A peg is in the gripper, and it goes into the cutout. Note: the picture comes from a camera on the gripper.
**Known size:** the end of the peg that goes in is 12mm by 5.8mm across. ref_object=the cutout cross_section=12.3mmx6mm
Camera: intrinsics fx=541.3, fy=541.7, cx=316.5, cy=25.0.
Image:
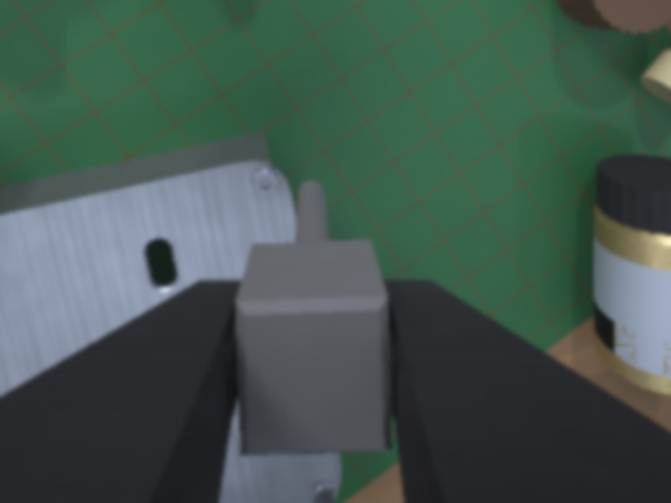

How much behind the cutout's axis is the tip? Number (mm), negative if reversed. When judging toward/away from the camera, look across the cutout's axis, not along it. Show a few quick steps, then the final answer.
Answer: Tip at (311, 207), cutout at (161, 264)
Gap along the axis ≈ 9.6 mm
Pushed straight in, it lands at (305, 190)
Its miss has a component of 62.1 px toward the viewer
Scale that way ≈ 4.09 px/mm
Offset = 62.1 / 4.09 = 15.2 mm
Answer: -15.2
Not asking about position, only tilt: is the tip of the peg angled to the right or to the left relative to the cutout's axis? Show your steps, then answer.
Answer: Tip at (311, 207)
50 mm back along its center line: (313, 328)
If it were straight, that would be at (369, 370)
The difference has a component of 54.9 px to the left
At about 7.62 px/mm, that's 54.9 / 7.62 = 7.2 mm
Its tail end leans asin(7.2 / 50) = 8° that way, so its tip points to the right
Answer: right
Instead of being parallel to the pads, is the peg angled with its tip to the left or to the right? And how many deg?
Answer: 2° left
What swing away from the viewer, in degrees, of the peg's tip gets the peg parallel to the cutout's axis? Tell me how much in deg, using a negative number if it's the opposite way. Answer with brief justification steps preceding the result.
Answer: If it were straight, the peg would be seen about 25° from end-on
It's seen about 17° from end-on
Its tail end leans 25 - 17 = 8° toward the viewer, so its tip points away from the viewer
Answer: -8
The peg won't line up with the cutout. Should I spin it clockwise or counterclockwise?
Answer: Spin it 9° counterclockwise.
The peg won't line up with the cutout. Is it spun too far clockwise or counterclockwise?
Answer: It's spun 9° too far clockwise.
